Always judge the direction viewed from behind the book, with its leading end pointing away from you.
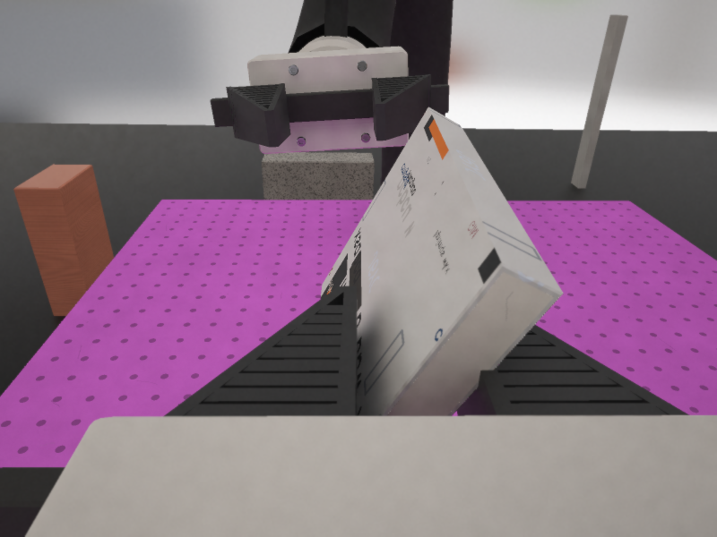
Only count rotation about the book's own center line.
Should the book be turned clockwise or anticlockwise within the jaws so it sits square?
Anticlockwise
